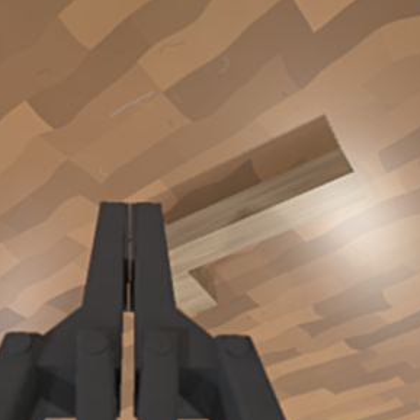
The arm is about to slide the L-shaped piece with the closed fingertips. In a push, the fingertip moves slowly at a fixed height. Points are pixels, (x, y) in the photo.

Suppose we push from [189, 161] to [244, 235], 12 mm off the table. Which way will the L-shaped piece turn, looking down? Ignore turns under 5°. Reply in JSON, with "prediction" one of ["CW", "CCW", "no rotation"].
{"prediction": "CW"}

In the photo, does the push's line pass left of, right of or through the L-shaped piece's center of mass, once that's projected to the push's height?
Right of it

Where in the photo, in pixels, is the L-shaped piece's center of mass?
[227, 236]

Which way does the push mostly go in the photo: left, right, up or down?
down
